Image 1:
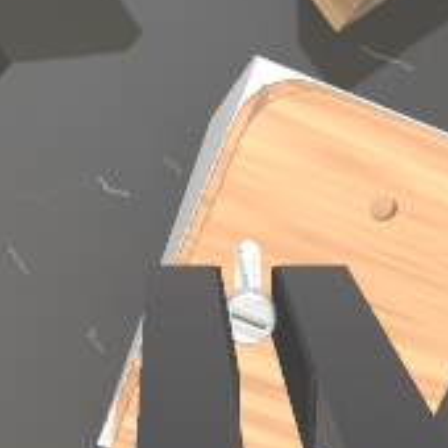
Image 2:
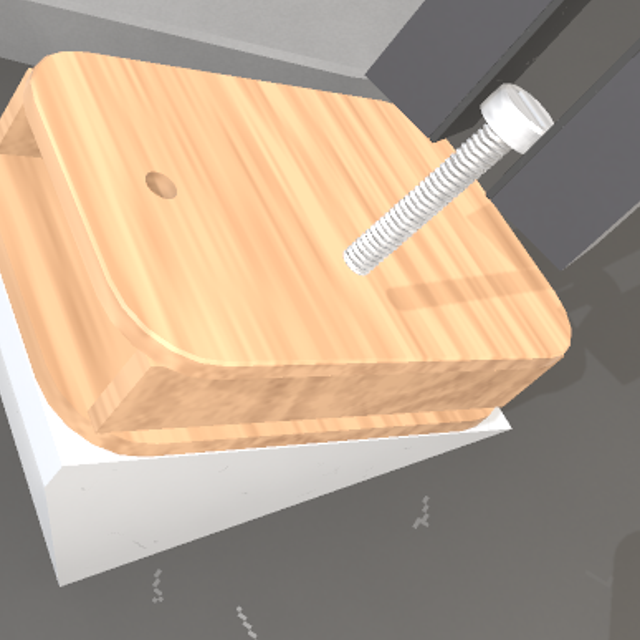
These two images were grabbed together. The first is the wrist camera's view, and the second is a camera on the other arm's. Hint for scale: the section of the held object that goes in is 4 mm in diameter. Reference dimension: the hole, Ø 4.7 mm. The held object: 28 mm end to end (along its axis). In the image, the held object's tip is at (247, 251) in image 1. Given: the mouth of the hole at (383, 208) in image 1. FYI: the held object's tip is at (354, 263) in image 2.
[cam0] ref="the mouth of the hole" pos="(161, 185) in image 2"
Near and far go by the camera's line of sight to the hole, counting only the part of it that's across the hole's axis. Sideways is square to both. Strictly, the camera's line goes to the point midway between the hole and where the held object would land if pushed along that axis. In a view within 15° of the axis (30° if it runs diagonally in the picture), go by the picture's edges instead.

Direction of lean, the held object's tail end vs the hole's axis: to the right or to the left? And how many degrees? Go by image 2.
Right, 5.1°
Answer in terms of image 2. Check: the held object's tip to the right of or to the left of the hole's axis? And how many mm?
Right, 24 mm
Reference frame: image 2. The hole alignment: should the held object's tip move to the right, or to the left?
Left
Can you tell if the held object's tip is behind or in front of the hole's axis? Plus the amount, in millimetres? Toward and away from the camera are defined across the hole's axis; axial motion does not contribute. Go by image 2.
In front, 2 mm
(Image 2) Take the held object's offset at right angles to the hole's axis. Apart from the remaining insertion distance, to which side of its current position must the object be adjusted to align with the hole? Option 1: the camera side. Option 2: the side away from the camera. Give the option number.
2
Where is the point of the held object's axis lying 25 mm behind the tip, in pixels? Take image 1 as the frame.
(248, 313)
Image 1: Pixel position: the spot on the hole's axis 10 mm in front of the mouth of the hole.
(396, 223)
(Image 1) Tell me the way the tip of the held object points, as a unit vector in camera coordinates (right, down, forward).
[0.07, -0.36, 0.93]
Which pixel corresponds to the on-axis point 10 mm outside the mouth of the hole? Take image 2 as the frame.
(200, 131)
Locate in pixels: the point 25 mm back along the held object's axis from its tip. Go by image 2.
(511, 124)
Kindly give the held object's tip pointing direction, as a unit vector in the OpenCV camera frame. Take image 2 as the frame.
[-0.54, 0.62, 0.56]
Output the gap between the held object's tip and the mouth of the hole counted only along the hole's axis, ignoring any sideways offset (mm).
11 mm
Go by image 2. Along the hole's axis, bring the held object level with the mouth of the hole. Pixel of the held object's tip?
(304, 316)
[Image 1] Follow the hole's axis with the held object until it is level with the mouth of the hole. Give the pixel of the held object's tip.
(242, 234)
